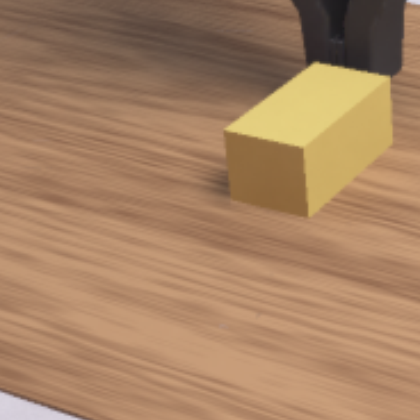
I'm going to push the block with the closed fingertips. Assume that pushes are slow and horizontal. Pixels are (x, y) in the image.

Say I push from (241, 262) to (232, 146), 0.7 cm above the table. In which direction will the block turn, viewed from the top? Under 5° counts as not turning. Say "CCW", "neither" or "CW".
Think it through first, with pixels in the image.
In the image, it goes mostly up.
The center of mass is at (312, 137). Projected to the push's height, it's at (313, 150).
The push's line passes left of the center of mass.
Pushing up, left of the center of mass, turns it clockwise.
Answer: CW
